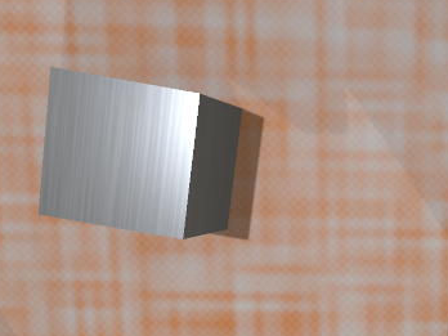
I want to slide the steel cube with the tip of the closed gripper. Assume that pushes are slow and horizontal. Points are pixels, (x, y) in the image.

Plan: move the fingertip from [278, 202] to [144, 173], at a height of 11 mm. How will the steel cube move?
It slides, and turns clockwise by about 30° (seen from above).
